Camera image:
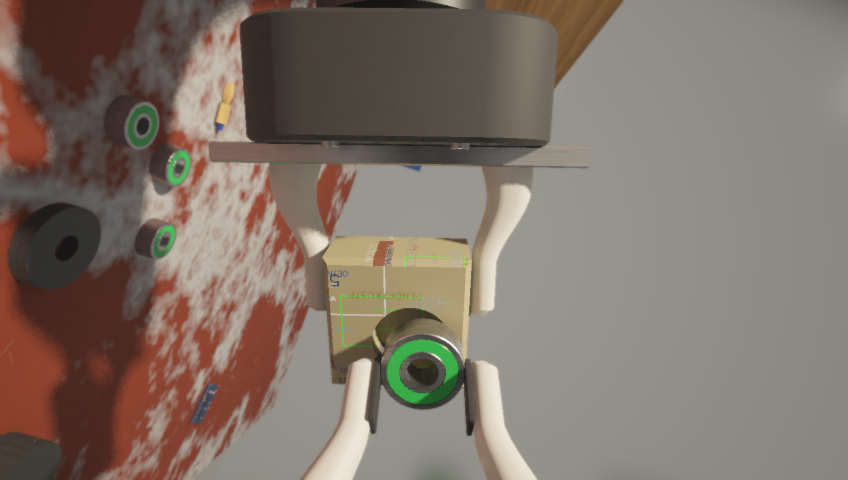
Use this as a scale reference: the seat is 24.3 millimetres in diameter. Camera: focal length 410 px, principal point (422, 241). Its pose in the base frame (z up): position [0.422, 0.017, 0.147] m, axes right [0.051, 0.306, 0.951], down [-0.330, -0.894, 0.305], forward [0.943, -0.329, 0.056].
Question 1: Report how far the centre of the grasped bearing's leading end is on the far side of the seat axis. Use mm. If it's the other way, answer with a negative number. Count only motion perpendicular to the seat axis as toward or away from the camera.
2

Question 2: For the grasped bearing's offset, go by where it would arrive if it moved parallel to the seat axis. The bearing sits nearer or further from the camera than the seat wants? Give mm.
Further, 2 mm.

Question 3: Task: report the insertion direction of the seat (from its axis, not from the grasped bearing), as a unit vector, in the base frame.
[1.00, 0.00, -0.03]

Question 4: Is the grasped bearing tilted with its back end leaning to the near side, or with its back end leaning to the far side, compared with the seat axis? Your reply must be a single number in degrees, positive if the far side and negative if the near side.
-6

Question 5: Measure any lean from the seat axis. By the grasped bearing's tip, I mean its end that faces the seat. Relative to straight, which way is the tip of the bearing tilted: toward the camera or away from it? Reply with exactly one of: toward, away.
away
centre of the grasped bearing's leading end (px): (423, 355)
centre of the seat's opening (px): (411, 342)
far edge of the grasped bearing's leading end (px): (420, 390)
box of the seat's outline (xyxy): [372, 308, 450, 374]
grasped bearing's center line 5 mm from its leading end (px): (422, 363)
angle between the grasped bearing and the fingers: 28°
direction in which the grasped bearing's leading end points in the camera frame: [0.02, -0.23, 0.97]
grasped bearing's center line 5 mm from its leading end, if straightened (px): (422, 365)
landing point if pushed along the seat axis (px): (423, 347)
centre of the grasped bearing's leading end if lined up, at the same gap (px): (410, 350)
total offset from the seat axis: 4 mm
